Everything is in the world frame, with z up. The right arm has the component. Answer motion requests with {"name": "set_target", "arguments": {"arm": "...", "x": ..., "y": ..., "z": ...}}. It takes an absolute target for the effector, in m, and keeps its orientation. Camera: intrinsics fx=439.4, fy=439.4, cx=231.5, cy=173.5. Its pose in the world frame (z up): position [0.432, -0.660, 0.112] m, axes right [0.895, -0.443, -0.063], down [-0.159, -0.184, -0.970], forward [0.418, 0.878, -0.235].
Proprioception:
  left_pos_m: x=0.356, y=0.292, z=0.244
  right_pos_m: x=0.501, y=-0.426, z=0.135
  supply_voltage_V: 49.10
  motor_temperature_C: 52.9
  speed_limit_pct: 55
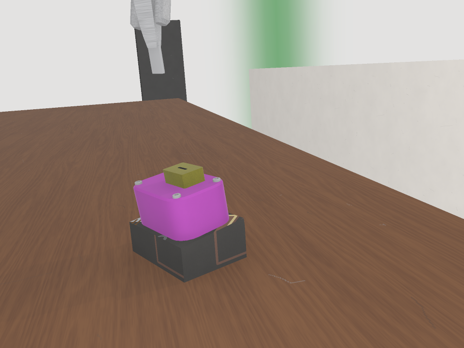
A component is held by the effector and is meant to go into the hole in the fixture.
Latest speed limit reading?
55%

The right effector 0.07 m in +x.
{"name": "set_target", "arguments": {"arm": "right", "x": 0.571, "y": -0.426, "z": 0.135}}
